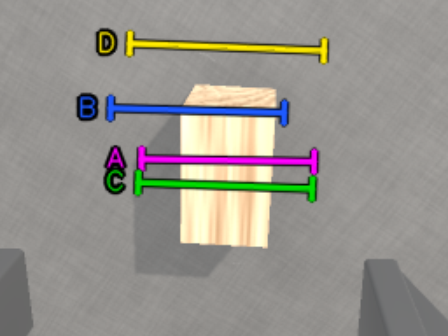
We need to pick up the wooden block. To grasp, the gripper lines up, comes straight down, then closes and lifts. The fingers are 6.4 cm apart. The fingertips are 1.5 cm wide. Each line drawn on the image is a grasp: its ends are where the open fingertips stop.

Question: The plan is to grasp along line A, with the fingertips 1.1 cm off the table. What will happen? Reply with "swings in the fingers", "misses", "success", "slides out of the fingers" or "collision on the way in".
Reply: success
